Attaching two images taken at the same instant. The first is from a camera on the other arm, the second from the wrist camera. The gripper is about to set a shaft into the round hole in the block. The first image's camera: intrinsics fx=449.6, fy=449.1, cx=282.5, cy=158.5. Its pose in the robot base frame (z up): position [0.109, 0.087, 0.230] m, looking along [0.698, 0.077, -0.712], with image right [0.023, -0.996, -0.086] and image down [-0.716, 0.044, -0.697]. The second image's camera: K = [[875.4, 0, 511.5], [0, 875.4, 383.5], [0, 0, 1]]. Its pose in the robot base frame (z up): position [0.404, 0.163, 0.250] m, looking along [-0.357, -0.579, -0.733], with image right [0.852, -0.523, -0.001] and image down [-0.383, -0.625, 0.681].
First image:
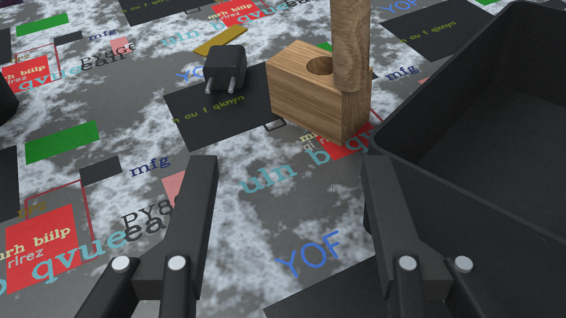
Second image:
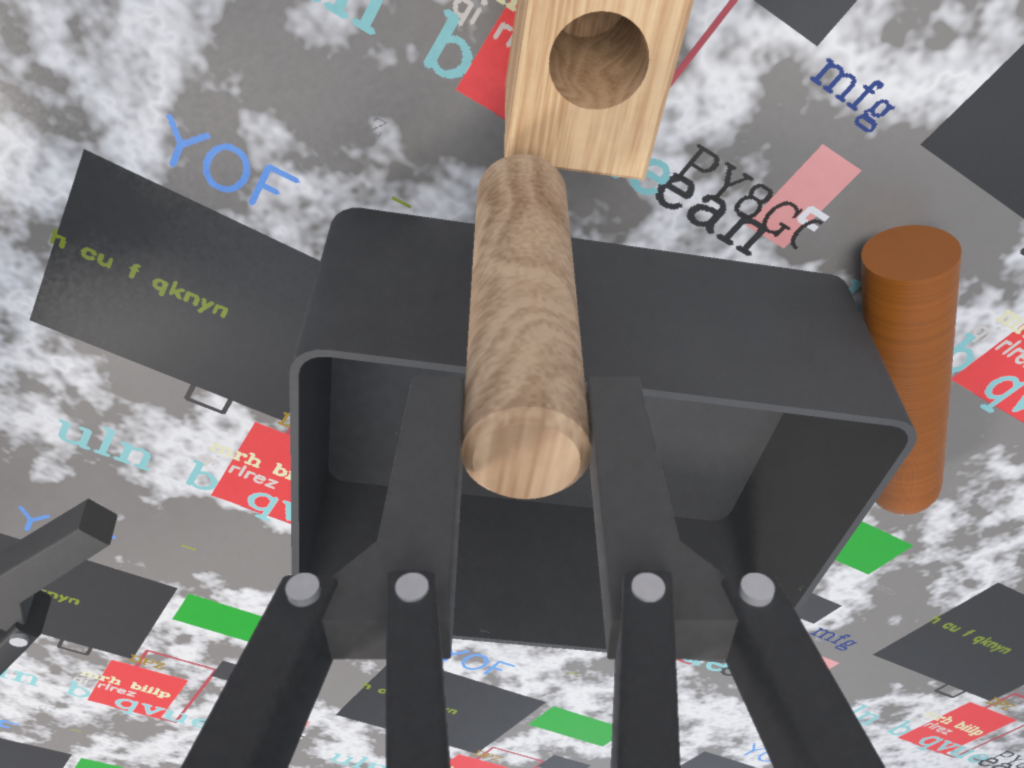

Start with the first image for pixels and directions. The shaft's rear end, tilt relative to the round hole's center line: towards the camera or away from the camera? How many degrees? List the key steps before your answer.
If it were straight, the shaft would be seen about 54° from end-on
It's seen about 54° from end-on
Its rear end leans 54 - 54 = 0°
=> 0 deg
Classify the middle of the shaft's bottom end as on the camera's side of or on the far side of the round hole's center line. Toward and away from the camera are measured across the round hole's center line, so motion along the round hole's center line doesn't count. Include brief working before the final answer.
The first image: tip at (350, 84), round hole at (322, 65)
The second image: tip at (521, 191), round hole at (598, 62)
Let g be the gap along the axis, d the offset away from the first image's camera, and s the offset to the right in the first image
s ≈ 18.7 mm
In the first image it looks -12.4 mm out along the axis: 0.83 g + 0.56 d - 0.02 s = -12.4
In the second image it looks -24.5 mm across the axis (right is positive): 0.97 d + 0.26 s = -24.5
Solving: g = 5.9 mm, d = -30.3 mm
=> Camera's side
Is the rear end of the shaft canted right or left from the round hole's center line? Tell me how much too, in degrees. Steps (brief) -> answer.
Tip at (350, 84)
50 mm back along its center line: (350, 11)
If it were straight, that would be at (352, 11)
The difference has a component of 2.5 px left
At about 1.8 px/mm, that's 2.5 / 1.8 = 1.4 mm
Its rear end leans asin(1.4 / 50) = 2° that way, so its tip points right
=> Left, 2 deg
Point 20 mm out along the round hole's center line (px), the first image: (322, 40)
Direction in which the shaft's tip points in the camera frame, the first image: [0.11, 0.71, 0.70]
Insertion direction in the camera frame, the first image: [0.09, 0.70, 0.71]
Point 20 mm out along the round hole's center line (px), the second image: (605, 100)
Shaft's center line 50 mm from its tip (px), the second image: (523, 308)
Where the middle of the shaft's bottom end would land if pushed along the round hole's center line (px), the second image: (521, 179)
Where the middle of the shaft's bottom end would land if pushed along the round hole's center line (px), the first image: (350, 91)
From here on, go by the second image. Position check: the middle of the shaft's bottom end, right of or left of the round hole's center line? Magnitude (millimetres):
Left, 21.2 mm
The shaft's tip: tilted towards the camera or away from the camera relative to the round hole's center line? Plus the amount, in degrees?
Away, 2 deg
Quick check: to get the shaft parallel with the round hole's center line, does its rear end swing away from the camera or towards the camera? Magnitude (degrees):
Away, 2 deg
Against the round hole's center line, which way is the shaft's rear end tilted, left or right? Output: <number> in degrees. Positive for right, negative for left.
0
